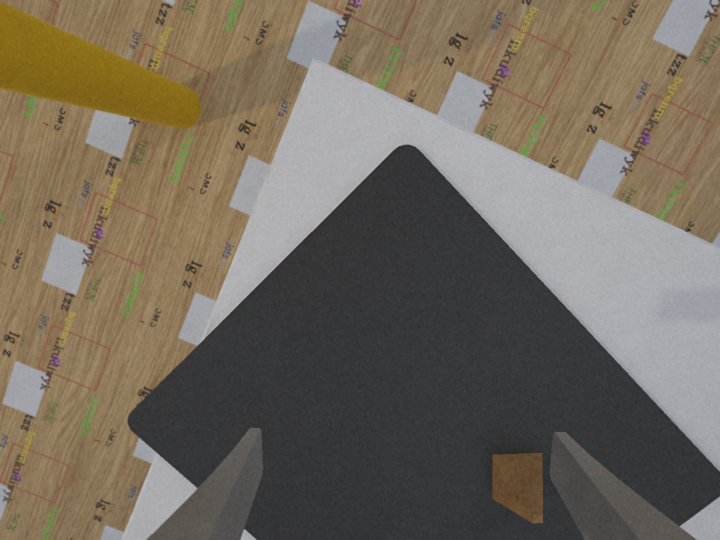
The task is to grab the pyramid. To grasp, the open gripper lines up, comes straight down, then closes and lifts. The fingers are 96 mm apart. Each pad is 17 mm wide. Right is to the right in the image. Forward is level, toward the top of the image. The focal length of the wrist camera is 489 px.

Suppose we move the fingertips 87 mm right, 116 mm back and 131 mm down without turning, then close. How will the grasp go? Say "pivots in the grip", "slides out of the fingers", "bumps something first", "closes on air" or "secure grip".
secure grip

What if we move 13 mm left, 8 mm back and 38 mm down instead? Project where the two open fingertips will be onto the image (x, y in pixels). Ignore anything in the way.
(251, 416) and (483, 418)

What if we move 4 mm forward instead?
(261, 437) and (552, 441)

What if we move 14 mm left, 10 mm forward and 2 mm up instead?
(216, 426) and (511, 429)

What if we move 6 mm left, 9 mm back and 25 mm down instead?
(261, 433) and (510, 436)

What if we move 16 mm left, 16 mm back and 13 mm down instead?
(229, 468) and (491, 471)

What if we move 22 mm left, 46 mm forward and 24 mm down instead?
(211, 297) and (476, 299)

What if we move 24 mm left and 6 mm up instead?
(184, 459) and (483, 463)

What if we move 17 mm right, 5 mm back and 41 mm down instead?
(324, 405) and (556, 408)
